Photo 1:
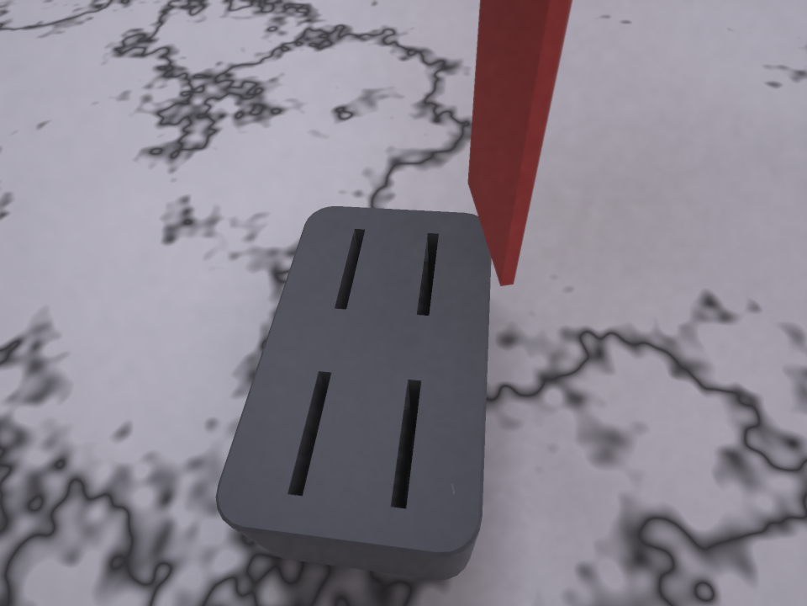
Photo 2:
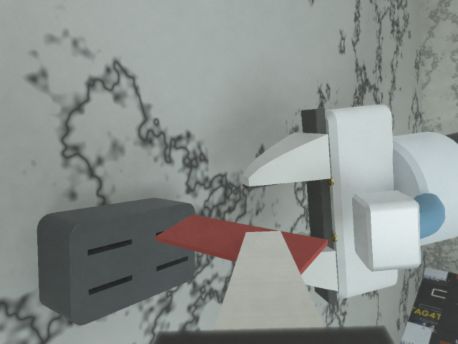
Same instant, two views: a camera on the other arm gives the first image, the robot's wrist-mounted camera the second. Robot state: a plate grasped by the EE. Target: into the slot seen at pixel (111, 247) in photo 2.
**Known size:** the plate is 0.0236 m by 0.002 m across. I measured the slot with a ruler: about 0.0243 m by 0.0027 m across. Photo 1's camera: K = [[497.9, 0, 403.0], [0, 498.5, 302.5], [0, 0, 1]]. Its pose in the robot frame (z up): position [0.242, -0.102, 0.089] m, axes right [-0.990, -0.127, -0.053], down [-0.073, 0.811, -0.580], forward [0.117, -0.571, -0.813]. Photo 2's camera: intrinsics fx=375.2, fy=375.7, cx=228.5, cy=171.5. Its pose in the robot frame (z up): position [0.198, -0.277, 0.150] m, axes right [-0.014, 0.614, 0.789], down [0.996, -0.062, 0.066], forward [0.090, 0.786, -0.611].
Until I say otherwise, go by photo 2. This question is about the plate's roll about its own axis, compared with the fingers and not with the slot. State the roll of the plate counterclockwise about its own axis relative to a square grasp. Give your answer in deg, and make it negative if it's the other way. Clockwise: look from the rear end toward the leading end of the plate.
7
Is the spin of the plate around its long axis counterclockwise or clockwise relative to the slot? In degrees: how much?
15° counterclockwise
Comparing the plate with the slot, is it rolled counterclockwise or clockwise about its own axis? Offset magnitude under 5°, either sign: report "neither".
counterclockwise
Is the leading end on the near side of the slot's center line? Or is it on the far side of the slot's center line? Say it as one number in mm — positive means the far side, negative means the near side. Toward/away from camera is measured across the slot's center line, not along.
8.0
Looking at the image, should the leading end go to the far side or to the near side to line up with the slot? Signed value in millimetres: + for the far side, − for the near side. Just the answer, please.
-8.0
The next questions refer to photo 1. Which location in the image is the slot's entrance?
[428, 271]
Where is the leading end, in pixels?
[488, 230]
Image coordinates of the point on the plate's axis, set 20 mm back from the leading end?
[501, 124]
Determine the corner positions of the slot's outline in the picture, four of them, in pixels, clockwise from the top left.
[427, 232], [438, 233], [429, 315], [416, 314]
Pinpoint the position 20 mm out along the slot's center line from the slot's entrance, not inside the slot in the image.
[427, 208]
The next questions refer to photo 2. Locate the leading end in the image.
[174, 227]
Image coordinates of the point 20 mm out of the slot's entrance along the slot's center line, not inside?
[138, 255]
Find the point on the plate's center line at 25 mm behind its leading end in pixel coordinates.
[217, 236]
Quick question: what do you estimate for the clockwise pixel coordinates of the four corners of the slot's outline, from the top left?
[87, 249], [132, 238], [132, 244], [87, 255]
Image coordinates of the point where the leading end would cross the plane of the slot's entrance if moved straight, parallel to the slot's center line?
[134, 218]
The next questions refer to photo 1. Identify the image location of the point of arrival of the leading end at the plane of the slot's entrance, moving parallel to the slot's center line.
[476, 325]
